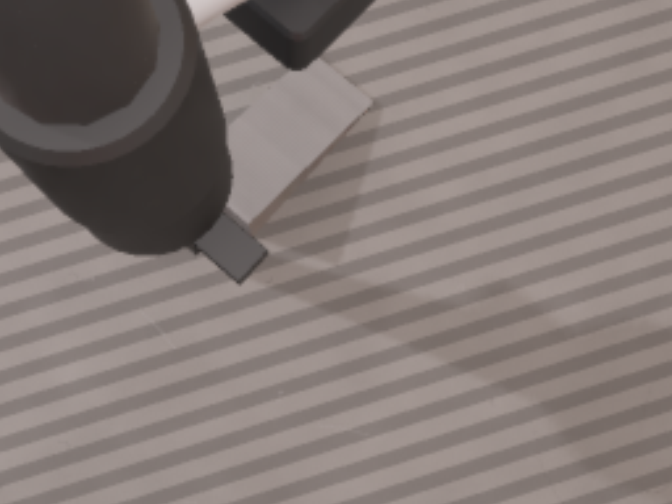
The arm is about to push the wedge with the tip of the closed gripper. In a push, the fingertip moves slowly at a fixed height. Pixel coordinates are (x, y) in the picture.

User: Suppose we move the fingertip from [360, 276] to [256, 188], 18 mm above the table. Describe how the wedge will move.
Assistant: It slides, and turns clockwise by about 15° (seen from above).
